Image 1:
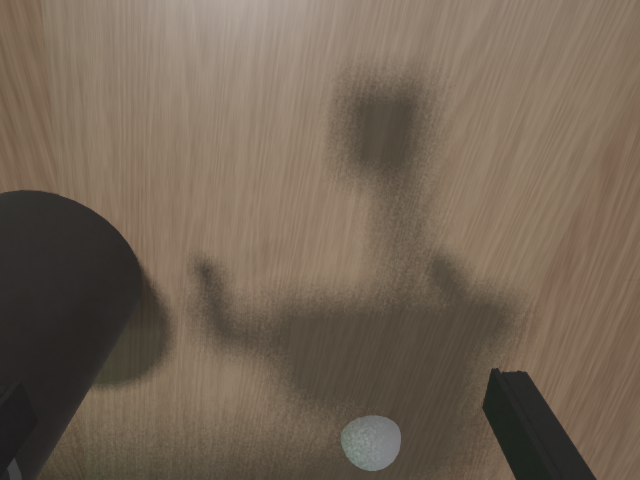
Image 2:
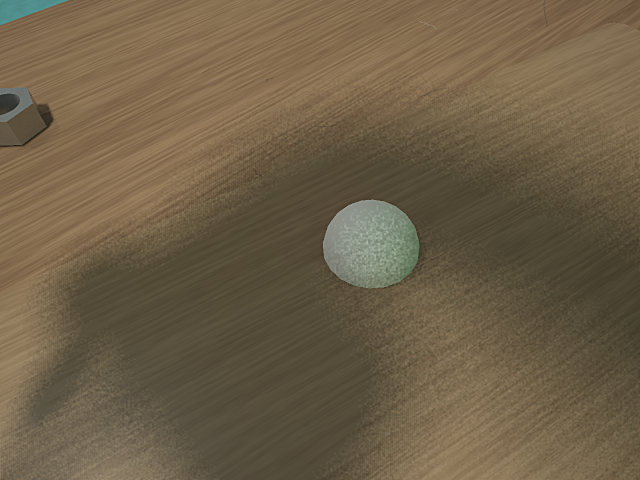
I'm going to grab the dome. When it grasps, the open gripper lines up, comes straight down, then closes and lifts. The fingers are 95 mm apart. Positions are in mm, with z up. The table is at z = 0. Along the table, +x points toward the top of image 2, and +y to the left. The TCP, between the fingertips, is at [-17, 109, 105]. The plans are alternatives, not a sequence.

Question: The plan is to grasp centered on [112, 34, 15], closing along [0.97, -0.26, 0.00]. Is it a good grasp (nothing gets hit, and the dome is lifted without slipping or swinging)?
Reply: No

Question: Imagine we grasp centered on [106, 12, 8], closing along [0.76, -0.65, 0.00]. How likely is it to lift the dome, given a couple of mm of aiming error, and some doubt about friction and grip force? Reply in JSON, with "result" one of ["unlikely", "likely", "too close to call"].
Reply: {"result": "unlikely"}

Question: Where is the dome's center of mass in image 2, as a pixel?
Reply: [371, 236]
